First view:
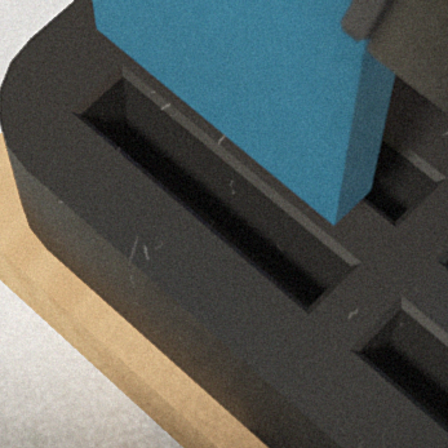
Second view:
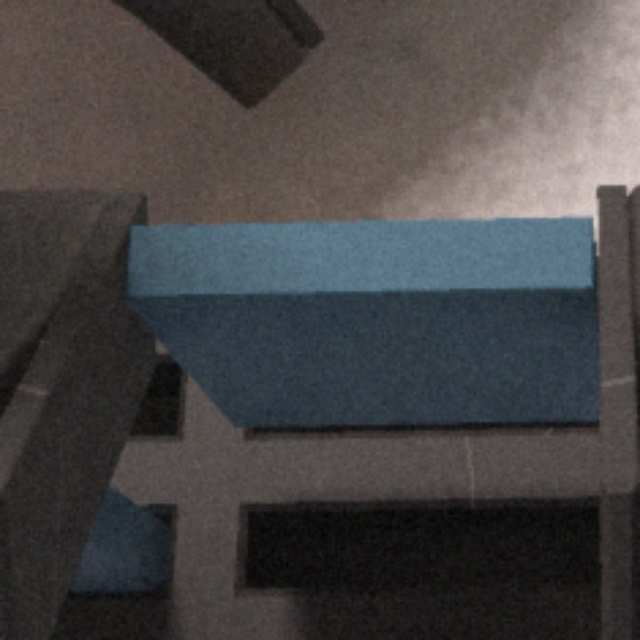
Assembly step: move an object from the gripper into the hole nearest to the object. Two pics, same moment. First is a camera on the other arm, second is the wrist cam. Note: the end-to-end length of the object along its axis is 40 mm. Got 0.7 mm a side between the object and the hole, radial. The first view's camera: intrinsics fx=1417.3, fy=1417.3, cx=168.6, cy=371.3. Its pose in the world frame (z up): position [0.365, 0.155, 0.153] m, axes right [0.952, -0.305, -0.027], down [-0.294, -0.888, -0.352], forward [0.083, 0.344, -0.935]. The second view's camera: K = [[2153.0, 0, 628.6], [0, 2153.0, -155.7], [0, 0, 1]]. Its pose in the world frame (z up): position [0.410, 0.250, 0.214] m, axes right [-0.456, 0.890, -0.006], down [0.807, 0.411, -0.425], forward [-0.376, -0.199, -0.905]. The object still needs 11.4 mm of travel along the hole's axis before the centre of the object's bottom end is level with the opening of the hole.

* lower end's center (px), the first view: (230, 108)
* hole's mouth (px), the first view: (212, 185)
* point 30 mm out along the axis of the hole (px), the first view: (212, 1)
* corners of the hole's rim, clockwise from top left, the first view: (79, 110), (122, 72), (351, 262), (308, 305)
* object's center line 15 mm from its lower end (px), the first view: (230, 13)
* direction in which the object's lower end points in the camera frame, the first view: [0.04, 0.33, 0.94]
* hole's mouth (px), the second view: (435, 392)
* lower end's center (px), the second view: (422, 393)
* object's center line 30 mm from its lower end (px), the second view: (377, 296)
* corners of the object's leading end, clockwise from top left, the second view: (238, 367), (607, 360), (607, 420), (234, 427)
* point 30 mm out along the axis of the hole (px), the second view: (398, 311)
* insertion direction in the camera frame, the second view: [0.01, 0.42, 0.91]
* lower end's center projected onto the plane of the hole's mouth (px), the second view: (434, 420)
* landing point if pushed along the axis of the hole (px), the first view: (228, 169)
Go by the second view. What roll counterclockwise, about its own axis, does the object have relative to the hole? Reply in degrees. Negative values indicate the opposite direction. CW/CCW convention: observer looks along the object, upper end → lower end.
0
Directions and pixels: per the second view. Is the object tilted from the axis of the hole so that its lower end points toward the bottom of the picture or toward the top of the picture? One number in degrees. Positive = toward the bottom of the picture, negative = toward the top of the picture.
1
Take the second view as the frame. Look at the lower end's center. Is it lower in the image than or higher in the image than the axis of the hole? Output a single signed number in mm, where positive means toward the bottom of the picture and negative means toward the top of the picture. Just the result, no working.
2.3
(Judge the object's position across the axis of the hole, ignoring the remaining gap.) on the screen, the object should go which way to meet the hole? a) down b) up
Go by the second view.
b
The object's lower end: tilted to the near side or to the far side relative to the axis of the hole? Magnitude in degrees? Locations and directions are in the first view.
far side, 1°
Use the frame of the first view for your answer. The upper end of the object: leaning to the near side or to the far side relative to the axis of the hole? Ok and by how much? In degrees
near side, 1°
